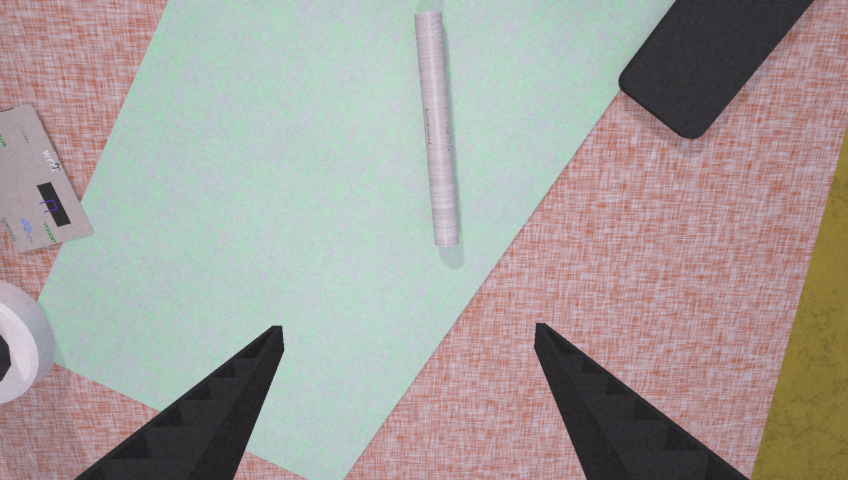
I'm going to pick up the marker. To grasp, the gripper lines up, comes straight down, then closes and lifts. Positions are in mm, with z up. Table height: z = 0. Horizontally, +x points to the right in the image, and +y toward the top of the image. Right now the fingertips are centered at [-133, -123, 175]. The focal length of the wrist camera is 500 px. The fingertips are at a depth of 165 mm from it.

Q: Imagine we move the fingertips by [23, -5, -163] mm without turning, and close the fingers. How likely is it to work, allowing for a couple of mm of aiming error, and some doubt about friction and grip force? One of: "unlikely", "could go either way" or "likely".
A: could go either way

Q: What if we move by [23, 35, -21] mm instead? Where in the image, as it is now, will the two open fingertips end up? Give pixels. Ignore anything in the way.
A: [355, 217] and [591, 217]

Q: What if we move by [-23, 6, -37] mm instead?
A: [245, 278] and [456, 276]

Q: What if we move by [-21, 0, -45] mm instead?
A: [258, 284] and [459, 283]

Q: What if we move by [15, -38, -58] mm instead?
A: [352, 349] and [530, 347]

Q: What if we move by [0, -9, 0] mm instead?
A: [285, 362] and [533, 360]

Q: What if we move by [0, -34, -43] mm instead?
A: [313, 359] and [506, 357]

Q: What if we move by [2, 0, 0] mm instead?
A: [290, 337] and [542, 335]

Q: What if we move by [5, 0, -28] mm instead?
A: [315, 301] and [531, 300]
